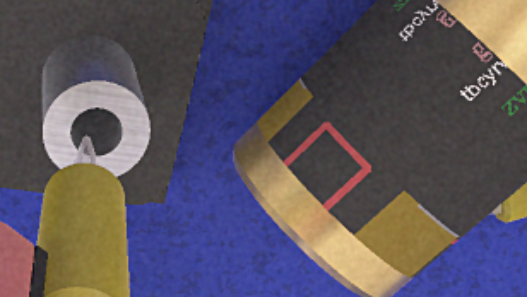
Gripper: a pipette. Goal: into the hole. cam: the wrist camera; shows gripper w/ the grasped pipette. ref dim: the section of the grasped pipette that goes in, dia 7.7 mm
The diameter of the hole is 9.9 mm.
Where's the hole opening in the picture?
[96, 132]
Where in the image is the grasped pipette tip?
[86, 139]
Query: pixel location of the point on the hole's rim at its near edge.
[93, 108]
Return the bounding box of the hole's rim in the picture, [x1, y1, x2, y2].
[70, 107, 122, 156]
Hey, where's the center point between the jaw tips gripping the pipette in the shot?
[75, 292]
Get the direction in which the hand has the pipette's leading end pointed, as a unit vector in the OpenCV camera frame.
[0.02, -0.46, 0.89]
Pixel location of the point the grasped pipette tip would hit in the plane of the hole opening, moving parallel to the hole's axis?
[86, 136]
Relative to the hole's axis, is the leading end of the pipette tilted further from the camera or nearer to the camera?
further
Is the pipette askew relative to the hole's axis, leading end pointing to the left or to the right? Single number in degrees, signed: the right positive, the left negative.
3.3
